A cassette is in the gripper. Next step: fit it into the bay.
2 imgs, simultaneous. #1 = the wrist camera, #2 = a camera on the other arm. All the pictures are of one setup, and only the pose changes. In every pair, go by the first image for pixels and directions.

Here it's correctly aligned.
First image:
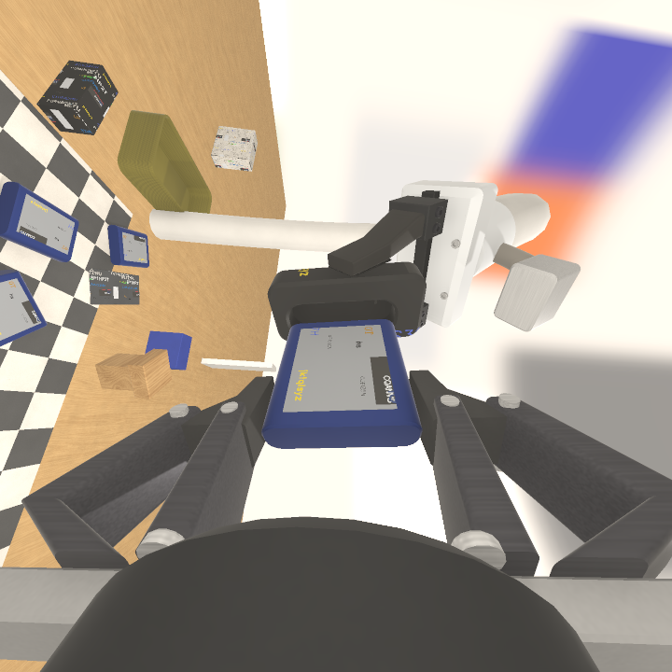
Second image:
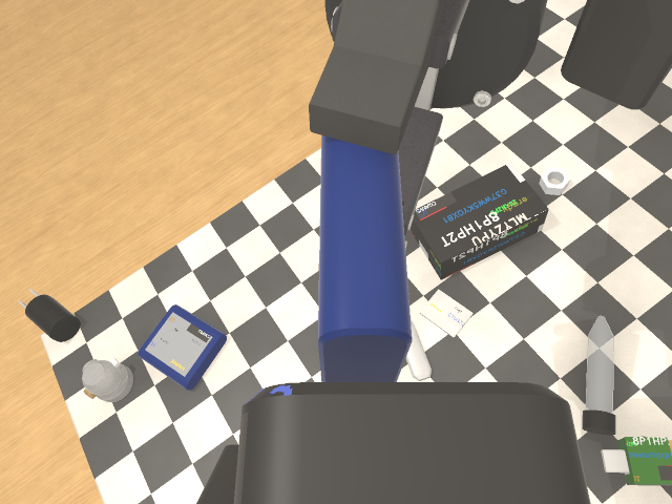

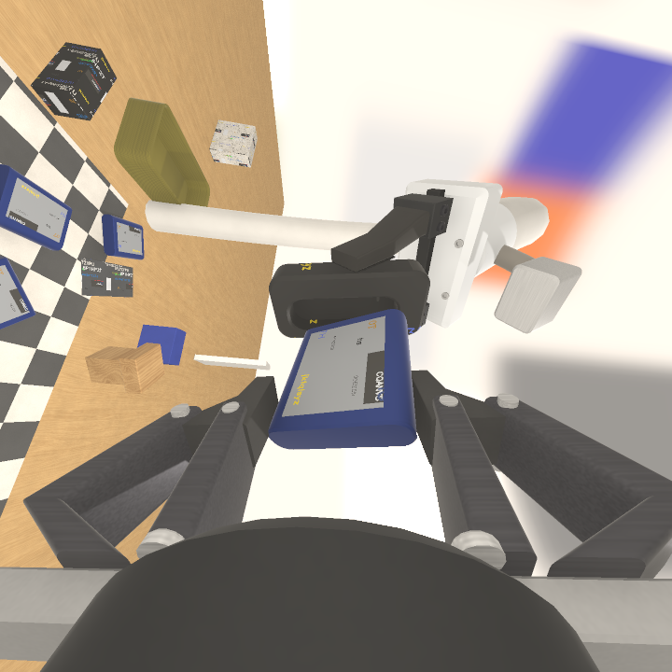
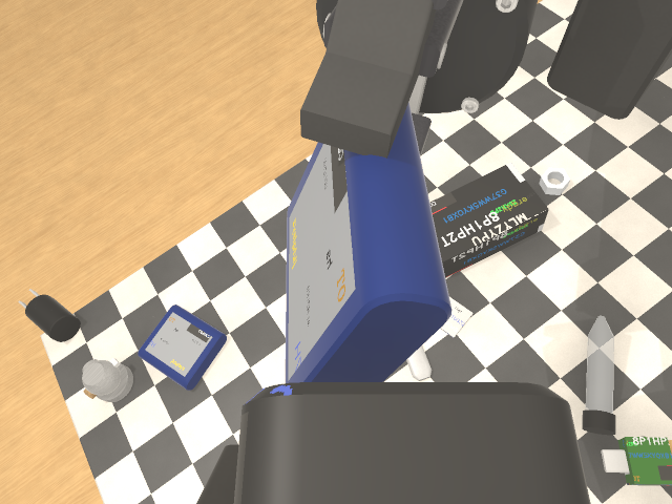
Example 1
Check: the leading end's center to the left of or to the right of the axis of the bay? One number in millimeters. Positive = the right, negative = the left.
4.7

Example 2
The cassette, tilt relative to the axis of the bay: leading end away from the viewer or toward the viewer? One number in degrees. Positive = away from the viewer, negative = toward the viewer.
-3

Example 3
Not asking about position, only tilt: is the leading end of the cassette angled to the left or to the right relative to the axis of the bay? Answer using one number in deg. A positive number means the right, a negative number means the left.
8

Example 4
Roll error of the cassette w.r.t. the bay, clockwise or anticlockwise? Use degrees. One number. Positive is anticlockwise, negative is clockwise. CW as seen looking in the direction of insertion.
21

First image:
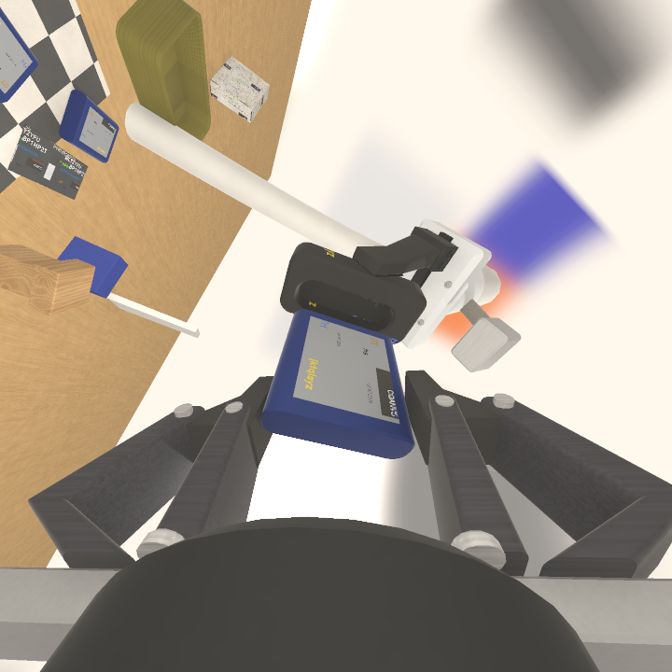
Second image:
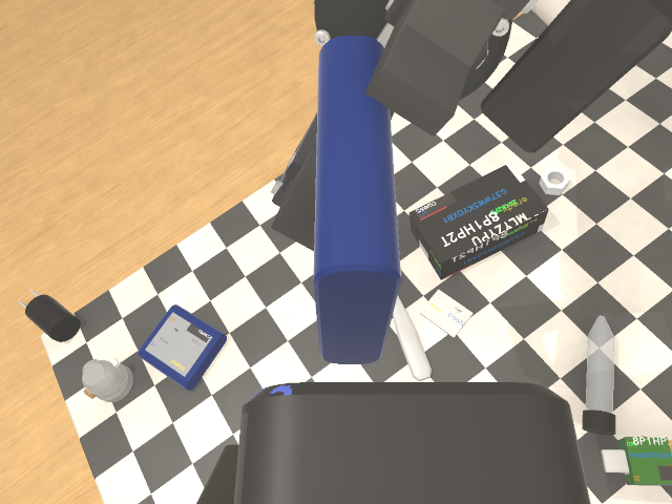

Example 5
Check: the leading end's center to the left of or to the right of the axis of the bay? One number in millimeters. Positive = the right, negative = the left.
-1.2

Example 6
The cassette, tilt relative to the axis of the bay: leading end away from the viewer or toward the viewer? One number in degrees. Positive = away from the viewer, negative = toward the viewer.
0

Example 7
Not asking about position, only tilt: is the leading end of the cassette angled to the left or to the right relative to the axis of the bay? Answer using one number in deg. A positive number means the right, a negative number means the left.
0

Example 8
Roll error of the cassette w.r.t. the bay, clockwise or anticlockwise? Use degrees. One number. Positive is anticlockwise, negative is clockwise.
0

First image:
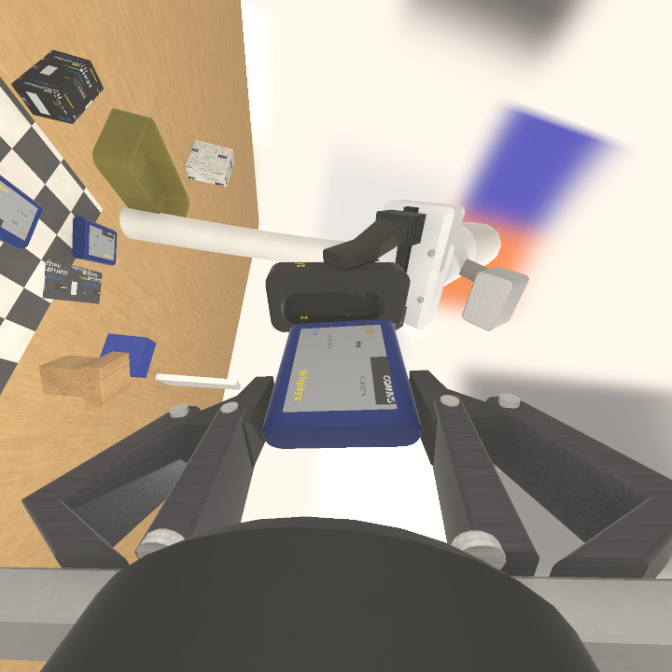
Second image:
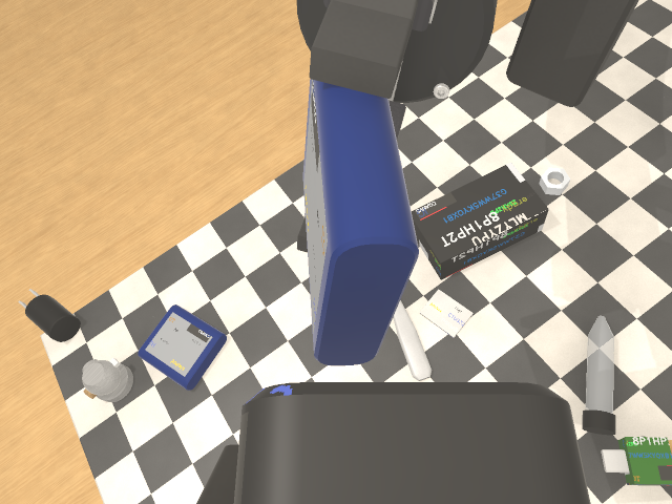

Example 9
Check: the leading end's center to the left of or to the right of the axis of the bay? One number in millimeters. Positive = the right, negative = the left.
2.6

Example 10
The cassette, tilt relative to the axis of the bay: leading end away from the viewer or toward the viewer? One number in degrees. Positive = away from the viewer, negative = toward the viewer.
-4

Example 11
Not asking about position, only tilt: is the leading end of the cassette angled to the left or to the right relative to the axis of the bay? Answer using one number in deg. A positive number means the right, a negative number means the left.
5

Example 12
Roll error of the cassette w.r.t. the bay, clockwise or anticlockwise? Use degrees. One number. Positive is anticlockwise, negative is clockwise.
6

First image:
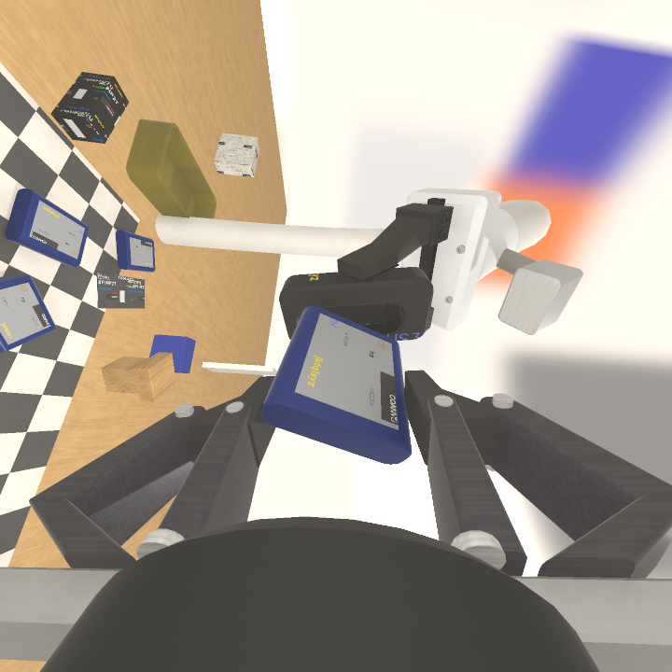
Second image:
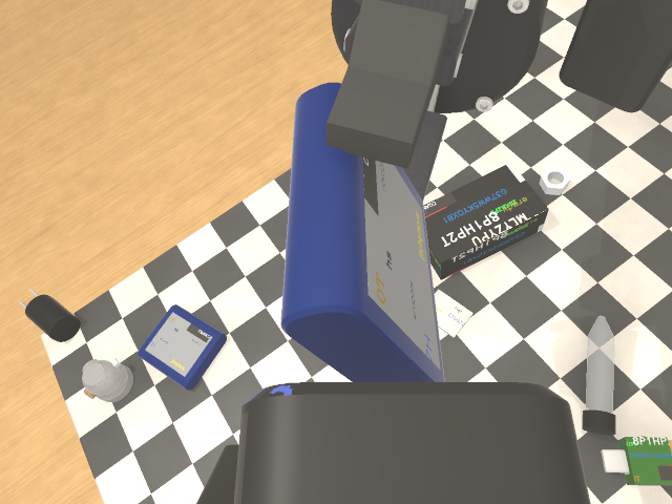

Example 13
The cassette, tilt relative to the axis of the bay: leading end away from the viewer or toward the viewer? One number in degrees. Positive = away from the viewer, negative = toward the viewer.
0

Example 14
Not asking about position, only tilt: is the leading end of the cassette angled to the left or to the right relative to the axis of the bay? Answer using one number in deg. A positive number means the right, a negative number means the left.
6

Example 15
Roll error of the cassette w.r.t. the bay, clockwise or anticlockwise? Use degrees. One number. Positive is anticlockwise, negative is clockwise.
-28

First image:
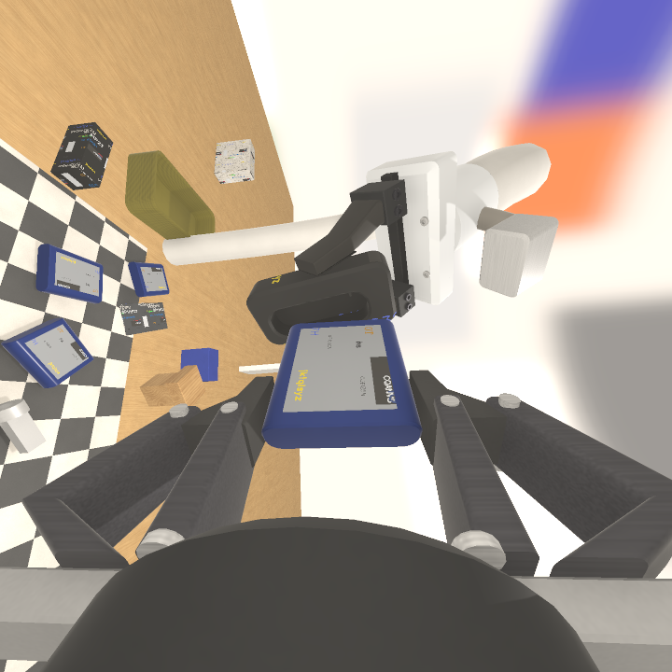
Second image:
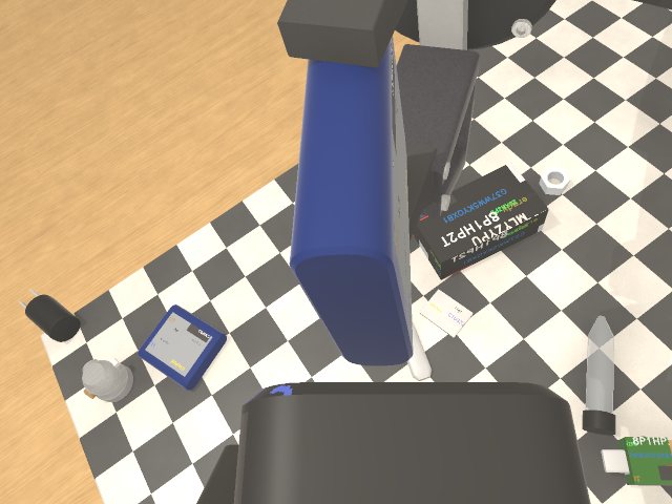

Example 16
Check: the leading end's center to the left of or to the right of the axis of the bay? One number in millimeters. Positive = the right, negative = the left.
12.0

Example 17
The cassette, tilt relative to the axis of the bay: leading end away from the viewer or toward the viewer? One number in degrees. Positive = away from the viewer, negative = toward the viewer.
2

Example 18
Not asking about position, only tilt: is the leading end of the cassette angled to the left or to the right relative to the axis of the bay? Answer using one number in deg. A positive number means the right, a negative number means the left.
1

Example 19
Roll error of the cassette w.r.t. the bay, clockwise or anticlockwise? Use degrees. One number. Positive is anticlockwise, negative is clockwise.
-11
